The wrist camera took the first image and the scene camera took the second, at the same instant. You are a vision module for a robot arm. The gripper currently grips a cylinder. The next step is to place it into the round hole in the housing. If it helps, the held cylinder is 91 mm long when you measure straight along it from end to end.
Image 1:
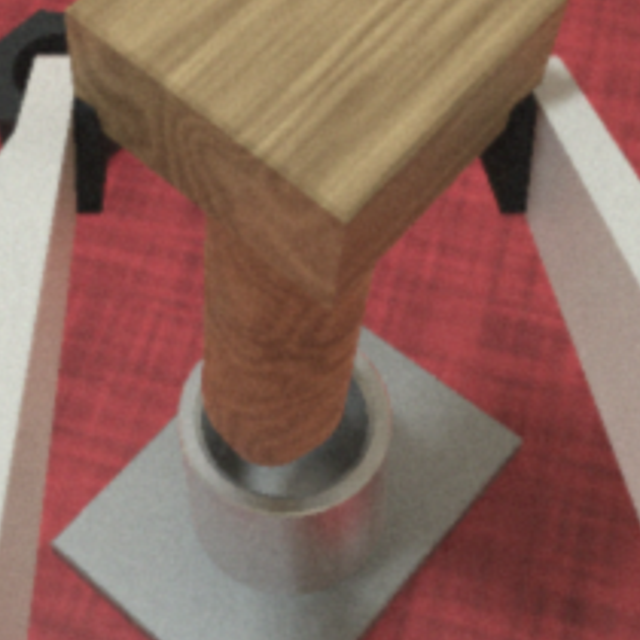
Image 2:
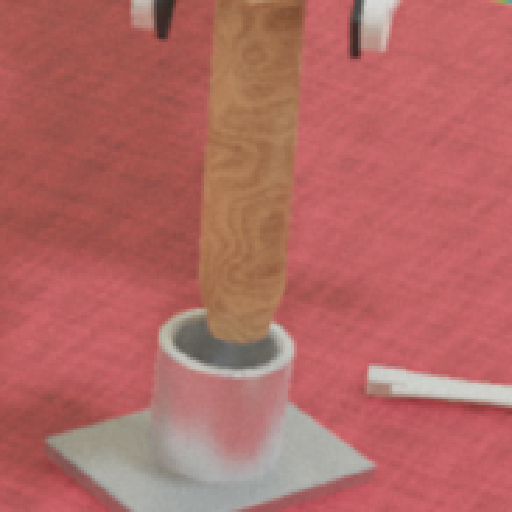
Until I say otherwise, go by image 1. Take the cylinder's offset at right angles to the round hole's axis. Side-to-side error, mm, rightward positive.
-2 mm
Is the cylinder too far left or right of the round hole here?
left
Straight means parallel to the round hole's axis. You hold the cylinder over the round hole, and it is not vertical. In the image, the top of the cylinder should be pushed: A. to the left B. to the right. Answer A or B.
A
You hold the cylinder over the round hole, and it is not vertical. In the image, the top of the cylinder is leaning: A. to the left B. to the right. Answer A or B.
B
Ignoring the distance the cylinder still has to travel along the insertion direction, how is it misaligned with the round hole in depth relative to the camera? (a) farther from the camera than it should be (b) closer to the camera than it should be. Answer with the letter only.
b
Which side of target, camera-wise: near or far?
Near.
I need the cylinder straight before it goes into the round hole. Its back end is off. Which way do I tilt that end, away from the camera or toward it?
Away from the camera.
